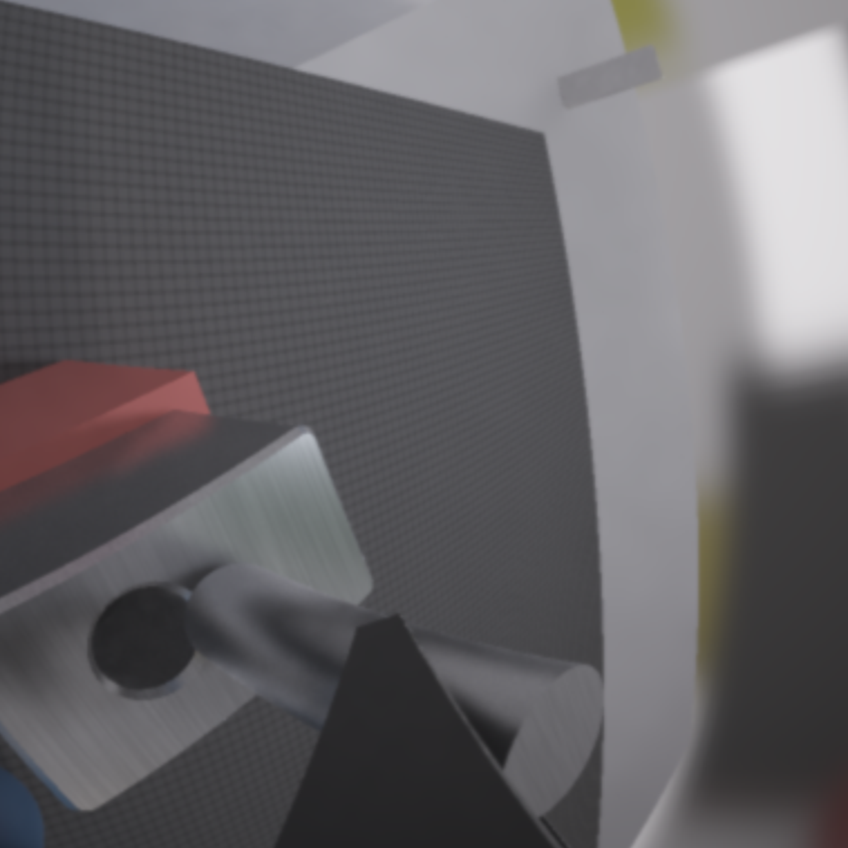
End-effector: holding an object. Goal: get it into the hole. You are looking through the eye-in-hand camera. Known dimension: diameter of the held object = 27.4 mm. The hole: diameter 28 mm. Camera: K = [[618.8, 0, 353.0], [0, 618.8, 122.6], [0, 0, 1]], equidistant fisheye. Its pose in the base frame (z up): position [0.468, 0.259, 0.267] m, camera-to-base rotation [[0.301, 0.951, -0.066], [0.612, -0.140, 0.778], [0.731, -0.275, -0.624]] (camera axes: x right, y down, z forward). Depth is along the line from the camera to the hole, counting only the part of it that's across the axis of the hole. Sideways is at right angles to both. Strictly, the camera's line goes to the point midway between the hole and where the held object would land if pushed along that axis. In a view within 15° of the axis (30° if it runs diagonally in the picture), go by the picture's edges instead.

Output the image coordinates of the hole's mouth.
(152, 642)

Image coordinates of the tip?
(236, 614)

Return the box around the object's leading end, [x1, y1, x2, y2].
[184, 563, 284, 663]

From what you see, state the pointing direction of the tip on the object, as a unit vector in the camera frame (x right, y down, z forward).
[-0.66, 0.31, 0.69]

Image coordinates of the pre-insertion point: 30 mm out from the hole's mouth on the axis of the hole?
(233, 695)

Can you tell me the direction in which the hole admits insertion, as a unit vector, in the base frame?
[0.00, 0.00, -1.00]

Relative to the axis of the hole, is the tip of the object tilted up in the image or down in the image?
Up

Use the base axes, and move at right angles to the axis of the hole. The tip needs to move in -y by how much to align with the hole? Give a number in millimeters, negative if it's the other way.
20.7

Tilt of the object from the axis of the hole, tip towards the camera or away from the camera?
Away

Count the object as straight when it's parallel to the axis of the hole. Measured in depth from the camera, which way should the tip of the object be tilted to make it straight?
Toward the camera

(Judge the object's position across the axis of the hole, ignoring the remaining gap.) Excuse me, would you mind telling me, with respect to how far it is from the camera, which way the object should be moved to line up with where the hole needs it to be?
Nearer the camera

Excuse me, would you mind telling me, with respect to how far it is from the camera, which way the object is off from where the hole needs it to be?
Too far from the camera

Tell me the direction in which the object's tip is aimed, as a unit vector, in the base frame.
[0.05, 0.09, -1.00]

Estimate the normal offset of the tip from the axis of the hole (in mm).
21.1
